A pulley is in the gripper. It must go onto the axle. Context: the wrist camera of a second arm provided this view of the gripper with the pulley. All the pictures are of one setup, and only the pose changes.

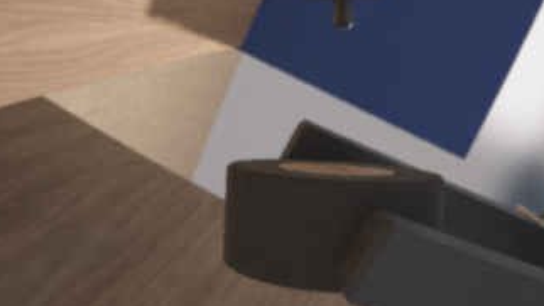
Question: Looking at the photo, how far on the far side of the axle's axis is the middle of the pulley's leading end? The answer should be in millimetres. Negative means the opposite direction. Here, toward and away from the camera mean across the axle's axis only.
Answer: 0.6
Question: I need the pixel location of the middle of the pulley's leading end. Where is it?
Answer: [336, 168]
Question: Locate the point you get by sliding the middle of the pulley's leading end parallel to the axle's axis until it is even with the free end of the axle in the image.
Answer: [335, 28]
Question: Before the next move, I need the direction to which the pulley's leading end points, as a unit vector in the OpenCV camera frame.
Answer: [0.06, -1.00, 0.05]
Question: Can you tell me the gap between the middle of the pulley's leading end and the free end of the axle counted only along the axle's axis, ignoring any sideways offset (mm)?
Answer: 30.5

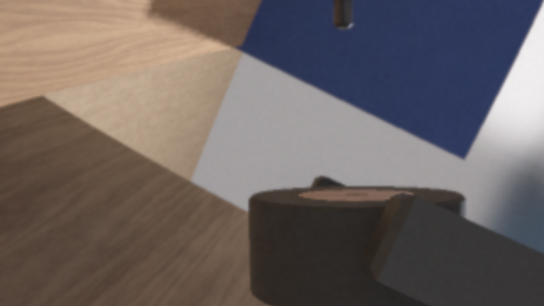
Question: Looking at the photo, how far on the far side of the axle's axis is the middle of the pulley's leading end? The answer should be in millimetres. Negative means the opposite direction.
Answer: 1.1
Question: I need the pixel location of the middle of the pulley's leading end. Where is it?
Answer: [357, 194]
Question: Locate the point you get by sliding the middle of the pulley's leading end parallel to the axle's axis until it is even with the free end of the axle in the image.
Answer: [356, 29]
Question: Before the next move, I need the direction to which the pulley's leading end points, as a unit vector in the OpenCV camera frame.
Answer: [0.00, -1.00, 0.09]
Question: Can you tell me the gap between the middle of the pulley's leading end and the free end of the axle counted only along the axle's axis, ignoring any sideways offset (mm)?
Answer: 36.1

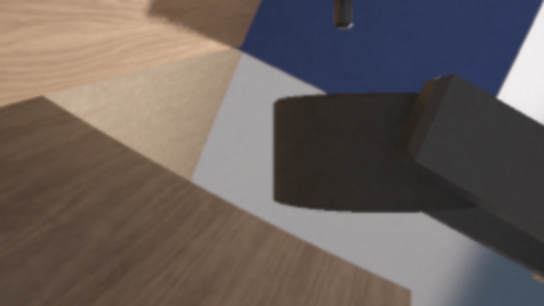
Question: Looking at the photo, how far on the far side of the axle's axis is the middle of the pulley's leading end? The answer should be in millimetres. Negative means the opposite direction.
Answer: -2.6
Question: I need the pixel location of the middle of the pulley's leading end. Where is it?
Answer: [384, 100]
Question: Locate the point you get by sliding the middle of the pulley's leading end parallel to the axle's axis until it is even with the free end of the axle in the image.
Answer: [383, 25]
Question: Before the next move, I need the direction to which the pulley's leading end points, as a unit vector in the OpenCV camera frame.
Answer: [0.00, -1.00, 0.08]
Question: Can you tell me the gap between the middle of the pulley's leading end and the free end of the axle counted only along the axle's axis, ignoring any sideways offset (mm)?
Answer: 16.1
